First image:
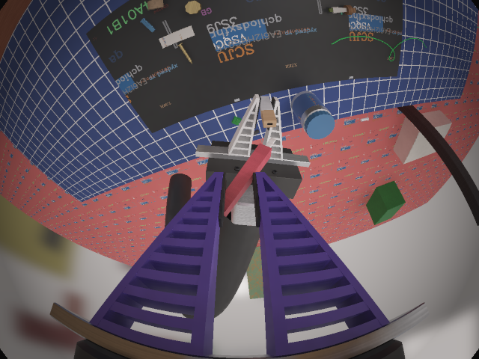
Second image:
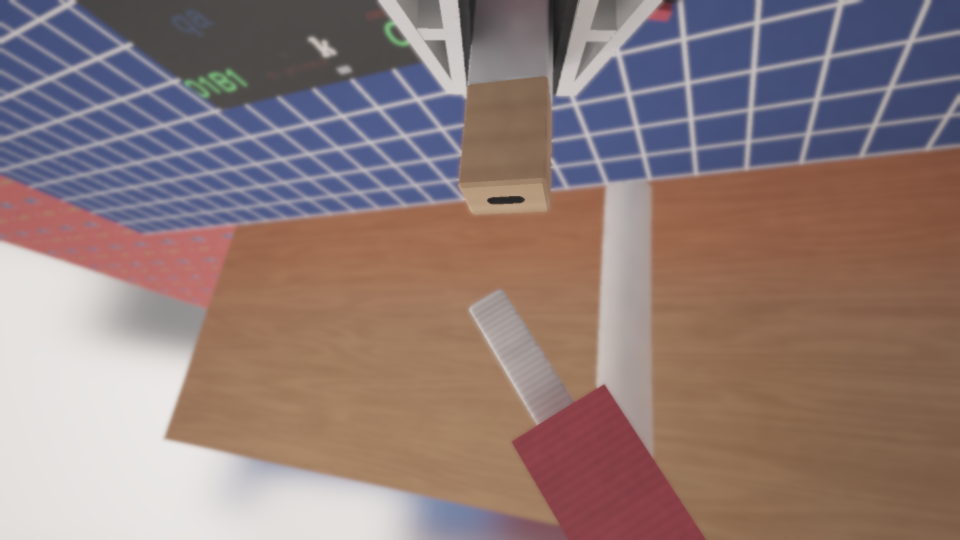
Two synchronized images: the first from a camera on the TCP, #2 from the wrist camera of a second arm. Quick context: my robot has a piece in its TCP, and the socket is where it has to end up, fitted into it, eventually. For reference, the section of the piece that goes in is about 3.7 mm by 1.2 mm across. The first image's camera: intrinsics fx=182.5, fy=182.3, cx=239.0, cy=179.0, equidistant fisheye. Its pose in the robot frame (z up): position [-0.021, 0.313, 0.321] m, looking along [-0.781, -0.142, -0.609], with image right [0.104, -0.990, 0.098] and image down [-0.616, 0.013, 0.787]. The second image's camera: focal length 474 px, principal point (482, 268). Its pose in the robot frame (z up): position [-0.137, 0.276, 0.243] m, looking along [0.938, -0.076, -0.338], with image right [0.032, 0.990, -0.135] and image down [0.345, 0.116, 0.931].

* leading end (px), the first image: (273, 138)
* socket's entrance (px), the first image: (269, 124)
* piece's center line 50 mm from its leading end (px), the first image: (232, 195)
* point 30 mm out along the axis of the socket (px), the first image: (277, 154)
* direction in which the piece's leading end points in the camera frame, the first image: [0.53, -0.71, 0.46]
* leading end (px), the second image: (485, 299)
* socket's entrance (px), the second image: (505, 200)
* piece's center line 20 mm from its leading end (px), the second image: (613, 506)
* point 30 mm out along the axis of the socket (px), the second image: (490, 504)
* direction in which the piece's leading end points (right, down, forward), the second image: [-0.48, -0.76, 0.43]
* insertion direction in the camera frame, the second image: [0.06, -0.93, 0.36]
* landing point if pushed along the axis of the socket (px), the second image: (492, 185)
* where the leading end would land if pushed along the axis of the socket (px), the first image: (270, 127)
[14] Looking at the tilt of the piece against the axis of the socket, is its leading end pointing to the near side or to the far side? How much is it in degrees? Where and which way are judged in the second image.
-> far side, 8.7°
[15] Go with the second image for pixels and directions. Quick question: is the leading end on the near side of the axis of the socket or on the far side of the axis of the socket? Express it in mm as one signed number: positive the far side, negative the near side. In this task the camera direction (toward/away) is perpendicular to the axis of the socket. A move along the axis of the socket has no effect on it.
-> -2.9
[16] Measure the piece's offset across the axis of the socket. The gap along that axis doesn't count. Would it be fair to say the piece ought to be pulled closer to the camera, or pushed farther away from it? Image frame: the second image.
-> pushed
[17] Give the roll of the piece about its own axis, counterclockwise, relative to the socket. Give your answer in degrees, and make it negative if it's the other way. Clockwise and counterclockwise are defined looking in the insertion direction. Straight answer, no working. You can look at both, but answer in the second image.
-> -3.3
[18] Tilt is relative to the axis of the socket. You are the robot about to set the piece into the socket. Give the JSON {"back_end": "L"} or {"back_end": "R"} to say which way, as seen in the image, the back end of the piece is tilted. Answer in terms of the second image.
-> {"back_end": "R"}
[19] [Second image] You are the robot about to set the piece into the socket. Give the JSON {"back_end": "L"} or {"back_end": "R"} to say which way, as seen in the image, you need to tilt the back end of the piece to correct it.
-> {"back_end": "L"}
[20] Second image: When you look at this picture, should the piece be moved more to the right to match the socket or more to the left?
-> right
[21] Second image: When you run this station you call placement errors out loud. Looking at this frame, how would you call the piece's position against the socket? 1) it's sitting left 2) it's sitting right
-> 1
